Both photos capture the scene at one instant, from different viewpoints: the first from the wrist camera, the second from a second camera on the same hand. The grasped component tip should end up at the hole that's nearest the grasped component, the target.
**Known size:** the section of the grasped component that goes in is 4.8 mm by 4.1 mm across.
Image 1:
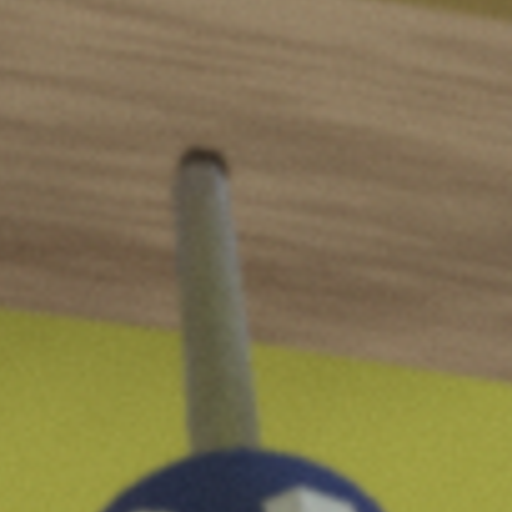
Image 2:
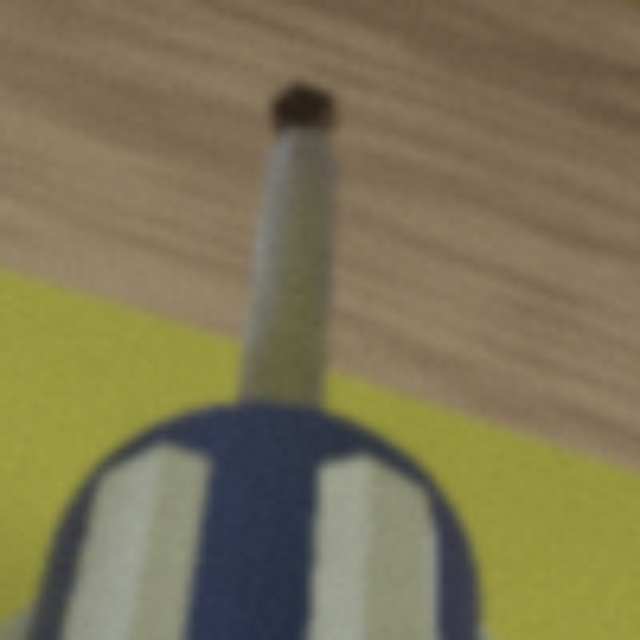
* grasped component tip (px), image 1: [199, 184]
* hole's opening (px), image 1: [201, 172]
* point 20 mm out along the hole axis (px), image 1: [192, 237]
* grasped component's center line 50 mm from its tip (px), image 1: [221, 412]
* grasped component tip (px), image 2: [304, 156]
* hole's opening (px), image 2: [304, 115]
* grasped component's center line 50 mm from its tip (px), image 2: [281, 399]
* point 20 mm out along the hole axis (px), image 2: [314, 206]
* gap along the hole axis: 7.1 mm
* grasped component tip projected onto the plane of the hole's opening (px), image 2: [300, 125]
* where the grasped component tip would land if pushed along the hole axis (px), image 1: [202, 163]

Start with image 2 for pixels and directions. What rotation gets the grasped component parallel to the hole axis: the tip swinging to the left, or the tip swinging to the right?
left

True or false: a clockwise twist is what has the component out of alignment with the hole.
False

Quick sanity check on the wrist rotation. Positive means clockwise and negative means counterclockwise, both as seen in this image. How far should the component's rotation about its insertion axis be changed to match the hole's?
9°

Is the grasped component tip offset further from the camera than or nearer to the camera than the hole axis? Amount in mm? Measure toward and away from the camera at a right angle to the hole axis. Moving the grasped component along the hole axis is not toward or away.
further, 0.8 mm

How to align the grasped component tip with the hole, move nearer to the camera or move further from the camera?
nearer

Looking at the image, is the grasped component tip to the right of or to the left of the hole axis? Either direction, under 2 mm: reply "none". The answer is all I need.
none

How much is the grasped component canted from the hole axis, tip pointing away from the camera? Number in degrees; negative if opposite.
3

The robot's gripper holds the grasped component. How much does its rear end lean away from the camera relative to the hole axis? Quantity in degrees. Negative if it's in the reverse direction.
-3

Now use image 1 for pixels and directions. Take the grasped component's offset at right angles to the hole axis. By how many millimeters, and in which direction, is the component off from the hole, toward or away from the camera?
0.8 mm toward the camera

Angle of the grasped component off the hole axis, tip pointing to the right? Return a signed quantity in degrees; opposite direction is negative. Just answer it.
-4
